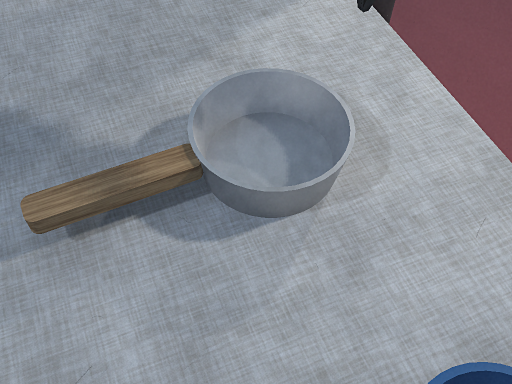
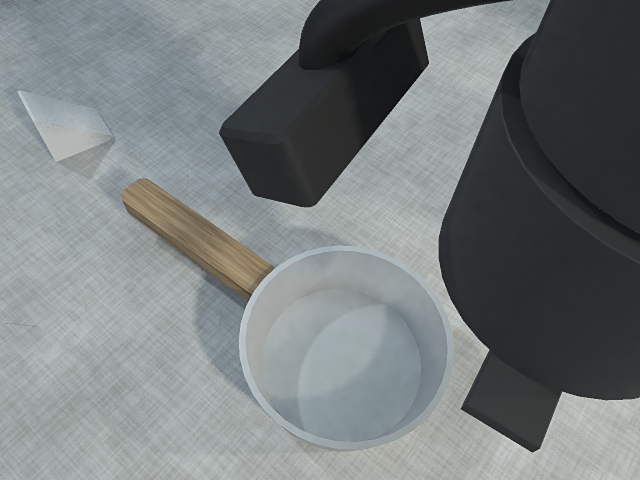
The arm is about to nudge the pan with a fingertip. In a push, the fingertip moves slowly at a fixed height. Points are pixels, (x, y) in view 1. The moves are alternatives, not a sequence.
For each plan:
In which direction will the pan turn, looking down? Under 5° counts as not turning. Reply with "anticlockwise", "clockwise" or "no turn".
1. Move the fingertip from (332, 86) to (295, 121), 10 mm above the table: no turn
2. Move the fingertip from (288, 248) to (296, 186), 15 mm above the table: anticlockwise
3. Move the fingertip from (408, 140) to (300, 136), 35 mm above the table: no turn
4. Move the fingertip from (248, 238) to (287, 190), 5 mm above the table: anticlockwise
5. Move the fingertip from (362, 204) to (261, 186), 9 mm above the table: clockwise
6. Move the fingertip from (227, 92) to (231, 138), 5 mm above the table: anticlockwise
